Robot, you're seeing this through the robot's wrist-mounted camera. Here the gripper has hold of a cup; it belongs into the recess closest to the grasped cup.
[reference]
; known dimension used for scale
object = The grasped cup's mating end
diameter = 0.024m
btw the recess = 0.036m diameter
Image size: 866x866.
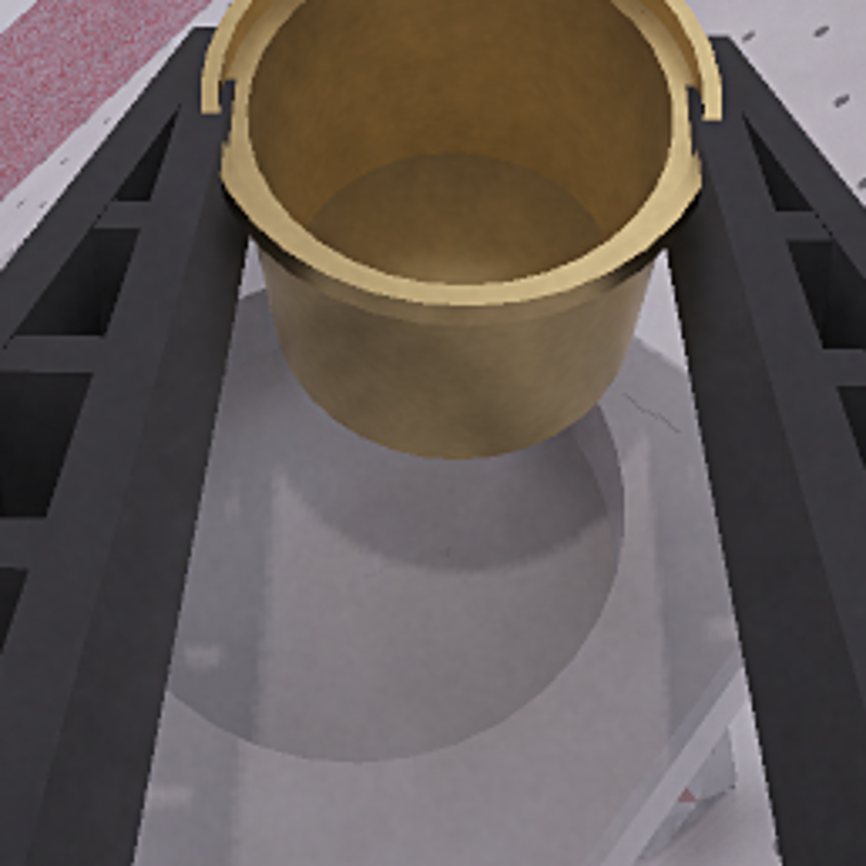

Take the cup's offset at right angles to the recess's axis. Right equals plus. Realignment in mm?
-6 mm
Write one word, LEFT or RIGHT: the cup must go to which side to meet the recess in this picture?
LEFT
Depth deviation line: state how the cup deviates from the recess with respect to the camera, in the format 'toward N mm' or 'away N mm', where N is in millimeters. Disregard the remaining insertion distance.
away 8 mm
